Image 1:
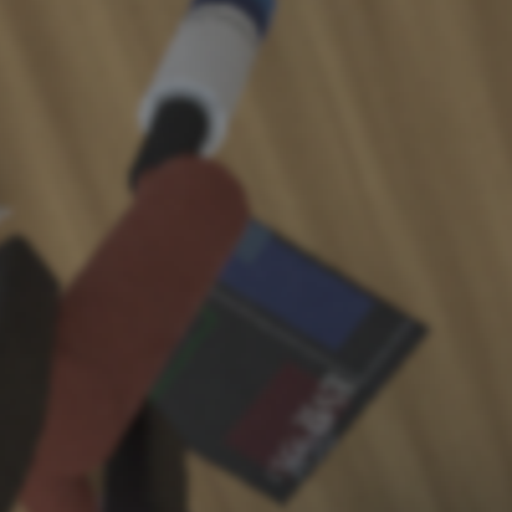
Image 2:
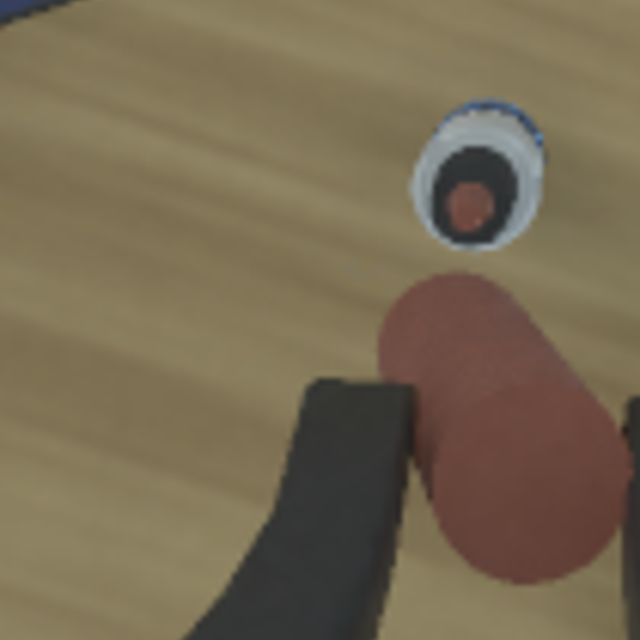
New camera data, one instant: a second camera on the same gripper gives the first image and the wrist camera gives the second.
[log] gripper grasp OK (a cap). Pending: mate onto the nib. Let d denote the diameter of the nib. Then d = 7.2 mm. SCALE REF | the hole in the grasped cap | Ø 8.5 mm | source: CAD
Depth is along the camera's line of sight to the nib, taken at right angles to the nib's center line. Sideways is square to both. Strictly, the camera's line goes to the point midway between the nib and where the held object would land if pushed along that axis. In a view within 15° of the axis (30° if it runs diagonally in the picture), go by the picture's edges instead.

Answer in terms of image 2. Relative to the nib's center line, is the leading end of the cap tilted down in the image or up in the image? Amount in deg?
up, 1°

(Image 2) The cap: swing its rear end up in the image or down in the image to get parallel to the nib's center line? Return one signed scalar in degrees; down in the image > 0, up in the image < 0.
-1

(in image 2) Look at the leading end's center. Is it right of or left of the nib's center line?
left

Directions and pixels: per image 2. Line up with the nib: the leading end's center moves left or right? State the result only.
right

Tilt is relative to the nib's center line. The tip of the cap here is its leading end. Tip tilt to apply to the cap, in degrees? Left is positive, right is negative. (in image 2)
-7°

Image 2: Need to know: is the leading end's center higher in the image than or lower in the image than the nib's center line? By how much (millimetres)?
lower, 9.3 mm
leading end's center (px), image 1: (198, 205)
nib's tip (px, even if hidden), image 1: (135, 226)
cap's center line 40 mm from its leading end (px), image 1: (84, 370)
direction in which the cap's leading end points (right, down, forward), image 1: [0.20, -0.24, 0.95]
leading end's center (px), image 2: (454, 349)
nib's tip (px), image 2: (466, 217)
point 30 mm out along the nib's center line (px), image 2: (451, 260)
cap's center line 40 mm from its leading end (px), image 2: (515, 452)
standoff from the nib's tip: 3.6 mm
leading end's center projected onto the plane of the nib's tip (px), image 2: (456, 342)
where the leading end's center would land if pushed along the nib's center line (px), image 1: (204, 189)
